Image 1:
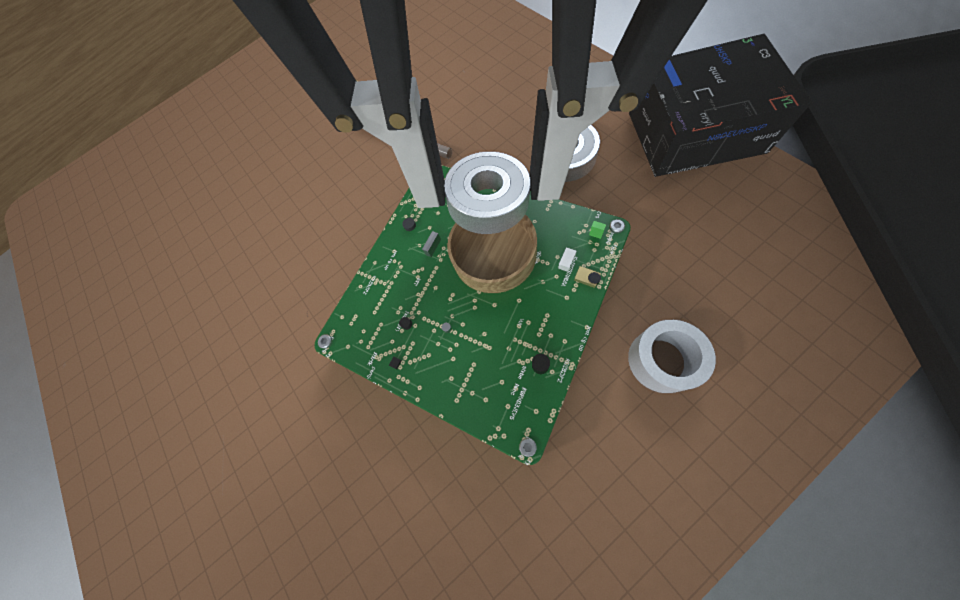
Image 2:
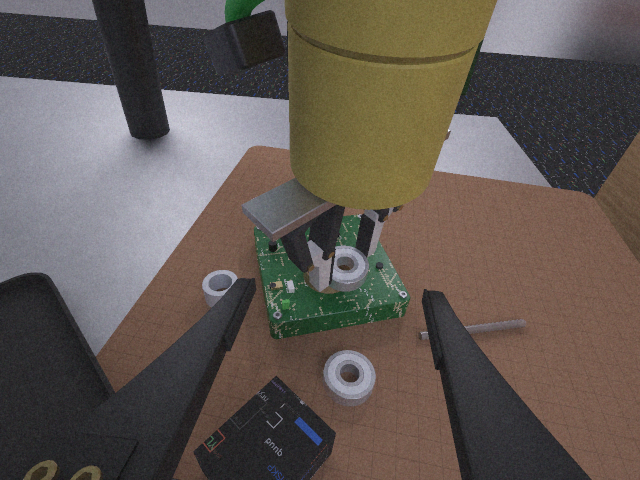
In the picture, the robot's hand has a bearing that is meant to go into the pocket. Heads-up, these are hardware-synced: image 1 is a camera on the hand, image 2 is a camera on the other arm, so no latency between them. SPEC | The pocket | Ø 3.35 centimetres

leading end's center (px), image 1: (487, 200)
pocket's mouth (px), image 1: (491, 241)
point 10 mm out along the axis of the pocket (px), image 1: (488, 228)
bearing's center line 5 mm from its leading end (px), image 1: (487, 191)
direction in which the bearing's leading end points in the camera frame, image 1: [0.06, 0.43, 0.90]
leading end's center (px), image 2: (343, 272)
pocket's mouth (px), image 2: (328, 265)
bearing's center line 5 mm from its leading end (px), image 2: (344, 267)
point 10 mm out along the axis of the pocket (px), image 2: (329, 255)
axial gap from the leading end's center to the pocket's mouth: 5.4 mm
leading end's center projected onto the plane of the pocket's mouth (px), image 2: (343, 277)
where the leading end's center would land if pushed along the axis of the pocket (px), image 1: (489, 208)
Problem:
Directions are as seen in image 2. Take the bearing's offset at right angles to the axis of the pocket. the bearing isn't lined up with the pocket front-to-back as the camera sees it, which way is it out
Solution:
forward, toward the camera
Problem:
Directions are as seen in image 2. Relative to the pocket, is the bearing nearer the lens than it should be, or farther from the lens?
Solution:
Nearer
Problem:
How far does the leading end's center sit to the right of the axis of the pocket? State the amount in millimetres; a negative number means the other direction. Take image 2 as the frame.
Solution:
11.8
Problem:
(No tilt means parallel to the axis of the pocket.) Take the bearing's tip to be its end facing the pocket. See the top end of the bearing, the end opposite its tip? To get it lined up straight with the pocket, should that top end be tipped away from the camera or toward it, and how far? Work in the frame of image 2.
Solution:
Away from the camera, 7 degrees.
